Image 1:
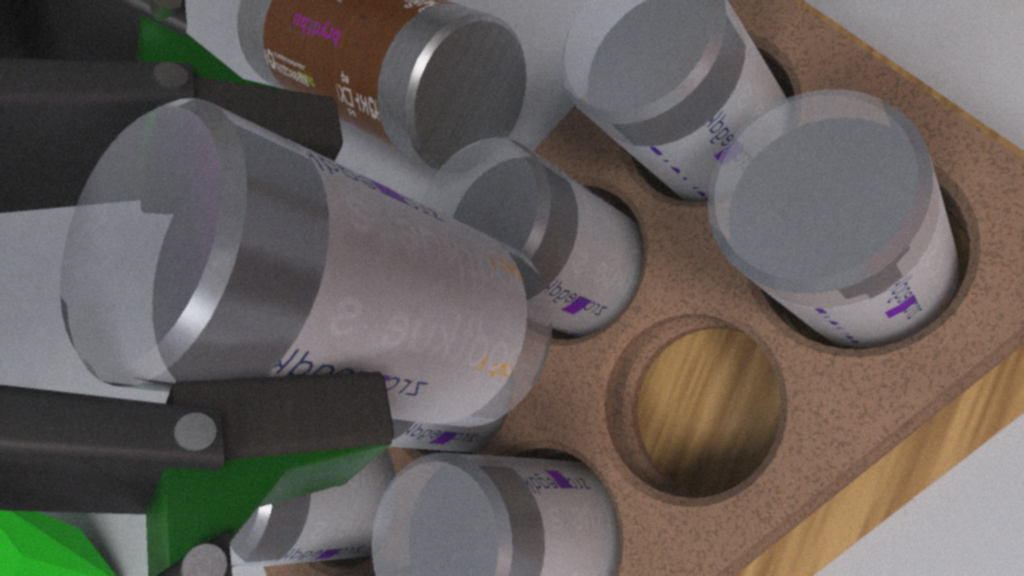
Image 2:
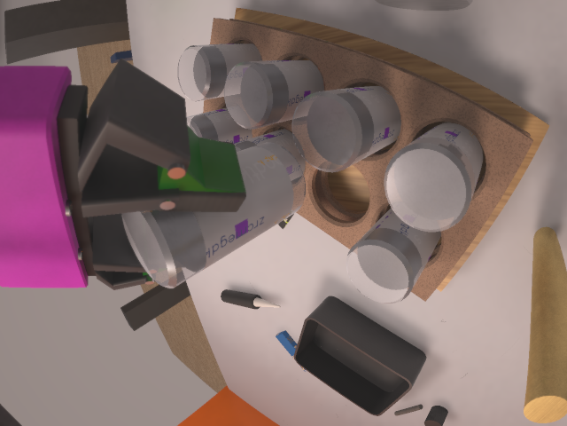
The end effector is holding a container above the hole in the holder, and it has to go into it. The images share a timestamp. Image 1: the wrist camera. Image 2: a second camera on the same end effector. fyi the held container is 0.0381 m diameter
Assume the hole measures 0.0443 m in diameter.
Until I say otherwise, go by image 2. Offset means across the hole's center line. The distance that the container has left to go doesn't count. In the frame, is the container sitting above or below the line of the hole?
Above

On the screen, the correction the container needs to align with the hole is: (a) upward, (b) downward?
(b) downward

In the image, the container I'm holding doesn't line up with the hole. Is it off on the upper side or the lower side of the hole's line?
upper

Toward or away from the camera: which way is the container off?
Toward the camera

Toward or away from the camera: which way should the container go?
Away from the camera
